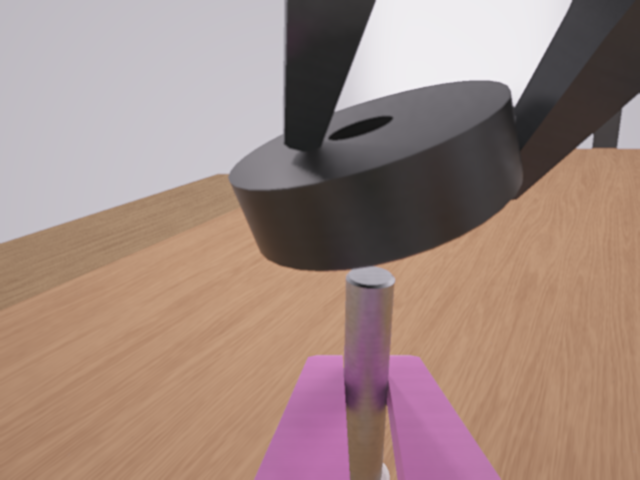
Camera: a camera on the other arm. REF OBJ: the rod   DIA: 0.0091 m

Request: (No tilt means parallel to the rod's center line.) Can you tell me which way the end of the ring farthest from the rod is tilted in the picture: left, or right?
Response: Left

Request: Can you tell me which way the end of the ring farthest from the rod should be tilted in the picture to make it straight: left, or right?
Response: Right

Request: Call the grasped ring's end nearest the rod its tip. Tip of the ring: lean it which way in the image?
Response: Left

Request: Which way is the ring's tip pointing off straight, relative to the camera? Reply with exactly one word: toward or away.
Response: away

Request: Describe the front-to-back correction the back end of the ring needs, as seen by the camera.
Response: Leaning away from the camera

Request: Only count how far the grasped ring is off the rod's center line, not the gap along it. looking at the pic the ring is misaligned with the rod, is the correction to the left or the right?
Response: to the left

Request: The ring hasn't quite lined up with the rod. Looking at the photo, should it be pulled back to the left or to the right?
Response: It should be pulled back to the left.

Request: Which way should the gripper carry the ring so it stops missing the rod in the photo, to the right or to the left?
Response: It should carry it to the left.

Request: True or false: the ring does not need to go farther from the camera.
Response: False

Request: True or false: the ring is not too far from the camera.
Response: True
